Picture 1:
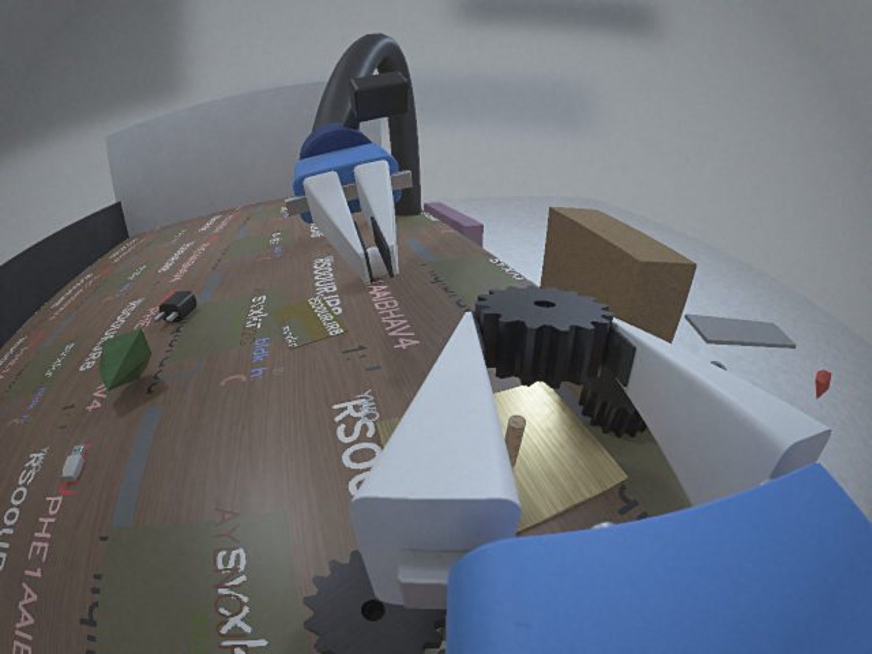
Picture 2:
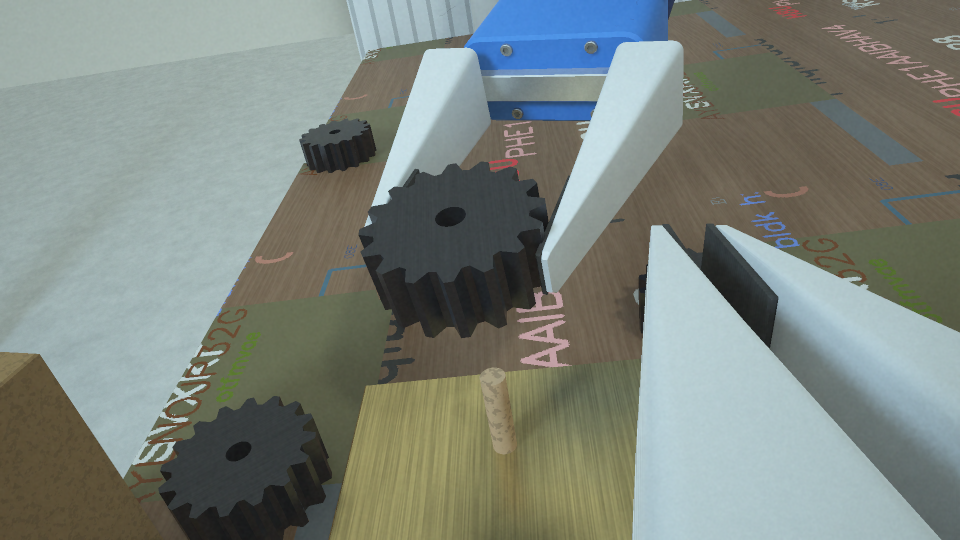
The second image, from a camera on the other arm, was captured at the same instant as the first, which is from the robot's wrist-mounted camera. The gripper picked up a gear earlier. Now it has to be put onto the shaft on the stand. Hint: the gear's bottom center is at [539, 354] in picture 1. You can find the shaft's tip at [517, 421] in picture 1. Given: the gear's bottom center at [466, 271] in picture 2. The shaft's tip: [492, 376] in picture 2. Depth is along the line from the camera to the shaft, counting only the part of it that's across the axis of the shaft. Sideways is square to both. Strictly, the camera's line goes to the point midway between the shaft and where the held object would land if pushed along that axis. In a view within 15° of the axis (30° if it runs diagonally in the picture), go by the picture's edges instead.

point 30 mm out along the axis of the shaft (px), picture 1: [527, 373]
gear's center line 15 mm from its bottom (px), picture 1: [543, 319]
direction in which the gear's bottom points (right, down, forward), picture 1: [0.02, 0.92, 0.39]
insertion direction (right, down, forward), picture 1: [0.01, 0.84, 0.54]
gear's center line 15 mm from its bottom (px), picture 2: [455, 234]
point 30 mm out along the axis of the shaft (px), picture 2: [479, 305]
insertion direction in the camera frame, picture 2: [0.15, 0.83, 0.54]
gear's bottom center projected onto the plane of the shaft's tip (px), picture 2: [485, 371]
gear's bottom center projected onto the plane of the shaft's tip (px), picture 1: [524, 423]

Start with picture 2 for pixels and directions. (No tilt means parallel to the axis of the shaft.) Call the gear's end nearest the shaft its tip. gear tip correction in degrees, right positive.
-4

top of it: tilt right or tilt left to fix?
right

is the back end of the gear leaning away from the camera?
no

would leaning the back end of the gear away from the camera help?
yes

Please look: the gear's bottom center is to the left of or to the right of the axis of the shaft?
left

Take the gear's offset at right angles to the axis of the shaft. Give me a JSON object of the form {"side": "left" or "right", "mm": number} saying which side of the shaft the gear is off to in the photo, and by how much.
{"side": "left", "mm": 2.0}

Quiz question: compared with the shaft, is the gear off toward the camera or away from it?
Away from it

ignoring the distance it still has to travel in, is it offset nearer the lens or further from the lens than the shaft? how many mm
further from the lens, 3.0 mm

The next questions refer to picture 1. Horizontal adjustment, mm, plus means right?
-3.6 mm

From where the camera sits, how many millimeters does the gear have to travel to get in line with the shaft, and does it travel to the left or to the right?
3.6 mm, to the left

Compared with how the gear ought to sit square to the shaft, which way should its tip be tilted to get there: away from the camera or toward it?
Away from the camera
